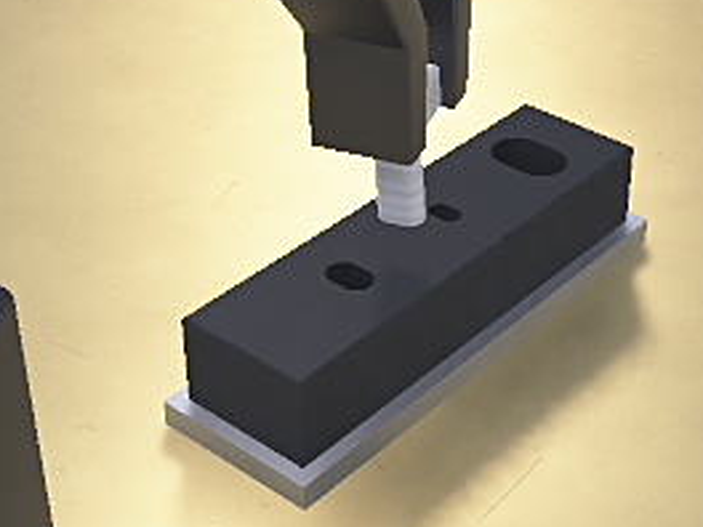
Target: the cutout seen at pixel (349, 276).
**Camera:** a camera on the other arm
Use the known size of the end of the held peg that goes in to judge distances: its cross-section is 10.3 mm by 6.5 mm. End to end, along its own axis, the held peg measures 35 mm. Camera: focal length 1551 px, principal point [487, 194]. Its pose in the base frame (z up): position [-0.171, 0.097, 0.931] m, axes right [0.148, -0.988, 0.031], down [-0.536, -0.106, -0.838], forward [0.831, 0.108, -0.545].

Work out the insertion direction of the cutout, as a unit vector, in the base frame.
[0.00, 0.00, -1.00]
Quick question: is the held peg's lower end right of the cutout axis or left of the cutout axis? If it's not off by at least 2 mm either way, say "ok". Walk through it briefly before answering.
Bottom at [402, 215], cutout at [349, 276]
Gap along the axis ≈ 8.1 mm
Pushed straight in, it lands at [402, 246]
Its miss has a component of 52.5 px right
Scale that way ≈ 4.74 px/mm
Offset = 52.5 / 4.74 = 11.1 mm
Answer: right
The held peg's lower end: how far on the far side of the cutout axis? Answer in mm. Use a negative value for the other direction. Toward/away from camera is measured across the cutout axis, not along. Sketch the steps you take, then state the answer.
Bottom at [402, 215], cutout at [349, 276]
Gap along the axis ≈ 8.1 mm
Pushed straight in, it lands at [402, 246]
Its miss has a component of 29.1 px away from the camera
Scale that way ≈ 2.75 px/mm
Offset = 29.1 / 2.75 = 10.6 mm
Answer: 10.6
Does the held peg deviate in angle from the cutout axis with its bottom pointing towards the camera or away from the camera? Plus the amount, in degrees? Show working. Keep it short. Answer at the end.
If it were straight, the held peg would be seen about 56° from end-on
It's seen about 52° from end-on
Its upper end leans 56 - 52 = 4° towards the camera, so its bottom points away from the camera
Answer: away, 4°
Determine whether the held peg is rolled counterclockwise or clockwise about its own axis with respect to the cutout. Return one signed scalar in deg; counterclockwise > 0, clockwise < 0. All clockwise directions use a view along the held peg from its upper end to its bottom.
19
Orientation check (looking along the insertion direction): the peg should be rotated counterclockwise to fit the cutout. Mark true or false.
False
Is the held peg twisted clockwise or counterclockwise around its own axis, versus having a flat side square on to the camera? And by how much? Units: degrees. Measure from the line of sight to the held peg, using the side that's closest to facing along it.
clockwise, 24°
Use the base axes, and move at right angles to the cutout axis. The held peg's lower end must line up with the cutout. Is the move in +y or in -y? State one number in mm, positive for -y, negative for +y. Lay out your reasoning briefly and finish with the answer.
Move right ≈ -11.1 mm, along [0.21, -0.98, 0.00]
Move away from the camera ≈ -10.6 mm, along [0.98, 0.21, 0.00]
y: -11.1 × -0.98 + -10.6 × 0.21 = 8.7 mm
Answer: -8.7
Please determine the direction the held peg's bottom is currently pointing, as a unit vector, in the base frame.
[0.09, -0.04, -1.00]
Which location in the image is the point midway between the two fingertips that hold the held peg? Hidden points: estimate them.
[391, 117]
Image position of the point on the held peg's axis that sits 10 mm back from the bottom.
[399, 177]
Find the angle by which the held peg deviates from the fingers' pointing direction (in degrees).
6°
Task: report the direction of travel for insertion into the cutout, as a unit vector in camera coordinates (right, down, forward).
[-0.03, 0.84, 0.55]
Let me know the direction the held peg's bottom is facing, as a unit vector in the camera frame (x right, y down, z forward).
[0.03, 0.79, 0.61]
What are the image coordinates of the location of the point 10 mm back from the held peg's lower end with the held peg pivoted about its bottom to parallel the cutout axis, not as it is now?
[402, 175]
